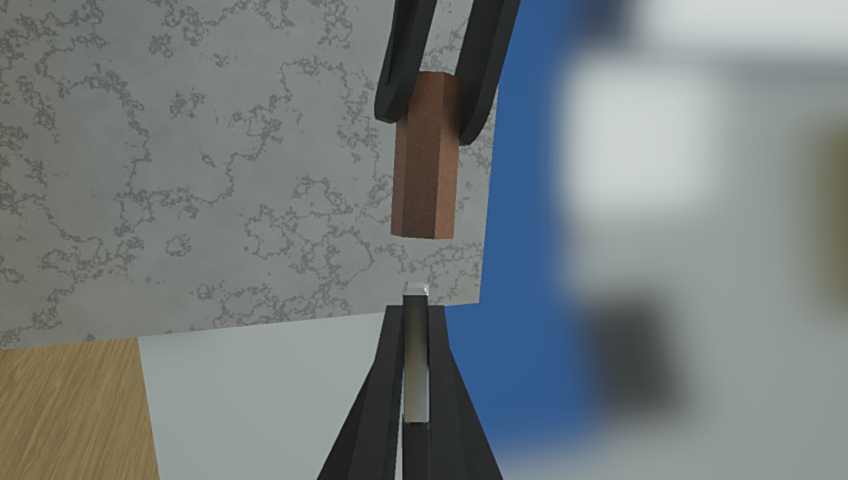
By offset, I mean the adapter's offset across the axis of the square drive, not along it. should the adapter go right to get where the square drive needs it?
no
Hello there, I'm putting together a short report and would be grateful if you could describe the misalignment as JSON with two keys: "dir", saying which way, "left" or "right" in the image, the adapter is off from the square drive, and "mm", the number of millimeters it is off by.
{"dir": "right", "mm": 1}
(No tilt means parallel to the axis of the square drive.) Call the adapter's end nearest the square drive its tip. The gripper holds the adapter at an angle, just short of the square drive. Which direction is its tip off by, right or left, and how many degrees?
Left, 3 degrees
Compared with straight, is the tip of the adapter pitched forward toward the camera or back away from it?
The tip is pitched forward toward the camera.
